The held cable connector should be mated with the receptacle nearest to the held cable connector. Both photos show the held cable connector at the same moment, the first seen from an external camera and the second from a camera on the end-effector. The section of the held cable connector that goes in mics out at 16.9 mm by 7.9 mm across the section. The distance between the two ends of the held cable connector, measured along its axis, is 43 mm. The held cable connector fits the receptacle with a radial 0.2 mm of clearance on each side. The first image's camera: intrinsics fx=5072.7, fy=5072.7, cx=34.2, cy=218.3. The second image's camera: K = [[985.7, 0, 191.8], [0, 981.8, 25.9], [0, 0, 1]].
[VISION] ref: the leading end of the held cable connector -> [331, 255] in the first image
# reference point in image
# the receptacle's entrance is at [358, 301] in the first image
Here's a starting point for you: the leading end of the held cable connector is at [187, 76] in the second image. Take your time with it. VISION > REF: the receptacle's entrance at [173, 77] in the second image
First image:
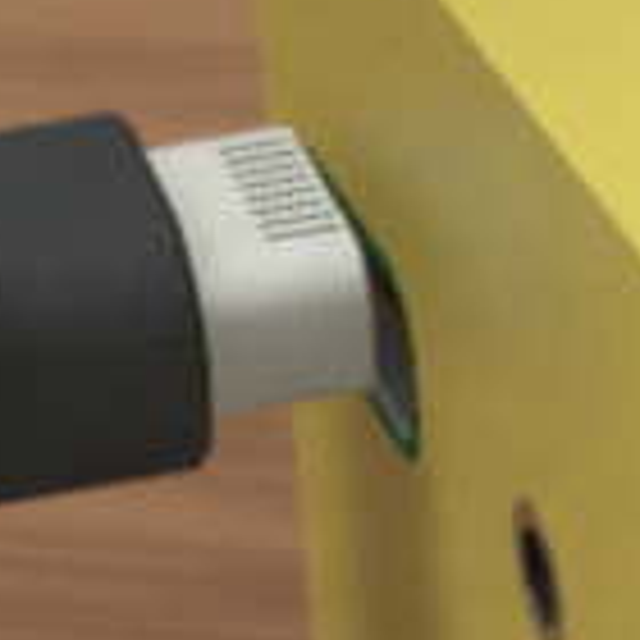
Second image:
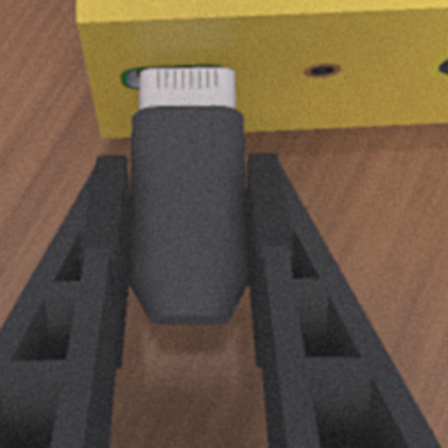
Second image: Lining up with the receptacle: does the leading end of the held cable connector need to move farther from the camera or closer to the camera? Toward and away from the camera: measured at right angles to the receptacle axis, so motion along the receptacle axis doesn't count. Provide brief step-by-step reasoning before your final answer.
The second image: tip at [187, 76], receptacle at [173, 77]
The first image: tip at [331, 255], receptacle at [358, 301]
Let g be the gap along the axis, d the offset away from the second image's camera, and s the offset to the right in the second image
s ≈ 2.5 mm
In the second image it looks 0.0 mm out along the axis: 0.92 g + 0.4 d = 0.0
In the first image it looks -2.4 mm across the axis (down is positive): 0.89 d + 0.46 s = -2.4
Solving: g = 1.7 mm, d = -4.0 mm
Answer: farther
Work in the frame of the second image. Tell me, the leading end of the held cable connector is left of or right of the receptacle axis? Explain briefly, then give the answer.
Tip at [187, 76], receptacle at [173, 77]
Gap along the axis ≈ 1.7 mm
Pushed straight in, it lands at [186, 67]
Its miss has a component of 13.7 px right
Scale that way ≈ 5.48 px/mm
Offset = 13.7 / 5.48 = 2.5 mm
Answer: right
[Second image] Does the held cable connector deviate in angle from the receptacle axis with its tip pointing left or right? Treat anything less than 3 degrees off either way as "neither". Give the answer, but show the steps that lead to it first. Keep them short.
Tip at [187, 76]
30 mm back along its center line: [188, 241]
If it were straight, that would be at [196, 241]
The difference has a component of 7.8 px left
At about 6.01 px/mm, that's 7.8 / 6.01 = 1.3 mm
Its tail end leans asin(1.3 / 30) = 2° that way, so its tip points right
Answer: neither
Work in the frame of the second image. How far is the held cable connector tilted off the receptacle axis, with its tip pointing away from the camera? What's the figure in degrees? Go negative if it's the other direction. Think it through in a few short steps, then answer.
If it were straight, the held cable connector would be seen about 67° from end-on
It's seen about 67° from end-on
Its tail end leans 67 - 67 = 0°
Answer: 0
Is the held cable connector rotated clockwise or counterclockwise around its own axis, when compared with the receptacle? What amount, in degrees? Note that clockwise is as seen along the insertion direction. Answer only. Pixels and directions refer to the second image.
1 degree counterclockwise
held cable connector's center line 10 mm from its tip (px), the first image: [125, 292]
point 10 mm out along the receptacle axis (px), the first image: [158, 342]
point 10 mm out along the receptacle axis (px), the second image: [176, 127]
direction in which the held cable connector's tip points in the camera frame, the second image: [-0.01, -0.90, 0.44]
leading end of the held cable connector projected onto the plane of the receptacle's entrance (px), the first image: [366, 248]
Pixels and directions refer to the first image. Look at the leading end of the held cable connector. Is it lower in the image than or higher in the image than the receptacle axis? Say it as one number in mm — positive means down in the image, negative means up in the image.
-2.4
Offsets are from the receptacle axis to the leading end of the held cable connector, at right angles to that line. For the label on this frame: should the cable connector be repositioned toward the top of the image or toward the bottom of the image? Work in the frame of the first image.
Bottom
